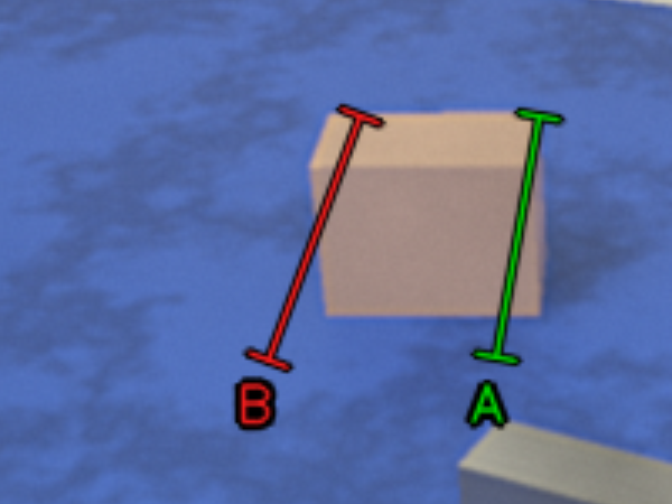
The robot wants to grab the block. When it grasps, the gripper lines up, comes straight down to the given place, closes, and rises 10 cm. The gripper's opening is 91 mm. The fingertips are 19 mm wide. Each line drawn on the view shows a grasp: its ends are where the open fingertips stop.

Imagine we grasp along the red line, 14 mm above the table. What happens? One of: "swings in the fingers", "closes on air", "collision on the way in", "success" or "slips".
success
